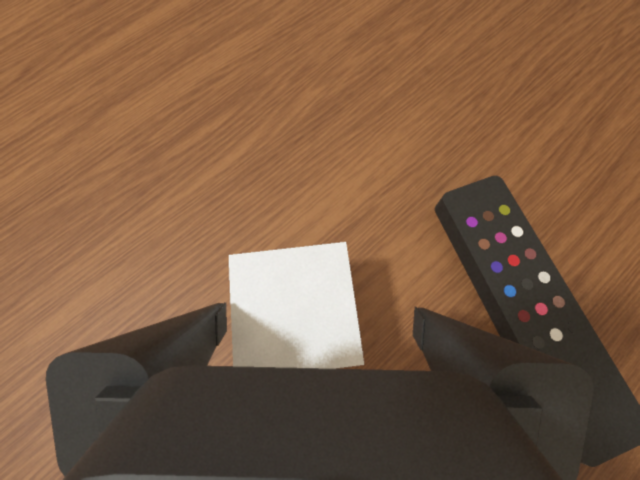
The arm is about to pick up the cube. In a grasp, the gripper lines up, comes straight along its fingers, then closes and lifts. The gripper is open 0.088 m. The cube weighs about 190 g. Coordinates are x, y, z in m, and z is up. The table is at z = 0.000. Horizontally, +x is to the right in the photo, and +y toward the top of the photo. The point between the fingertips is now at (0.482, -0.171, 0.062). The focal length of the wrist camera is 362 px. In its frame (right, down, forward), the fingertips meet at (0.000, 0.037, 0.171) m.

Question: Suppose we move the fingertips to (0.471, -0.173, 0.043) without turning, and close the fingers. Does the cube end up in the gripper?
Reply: Yes

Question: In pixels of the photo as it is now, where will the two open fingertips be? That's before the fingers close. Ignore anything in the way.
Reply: (214, 325) and (383, 329)

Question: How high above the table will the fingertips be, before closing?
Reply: 0.043 m
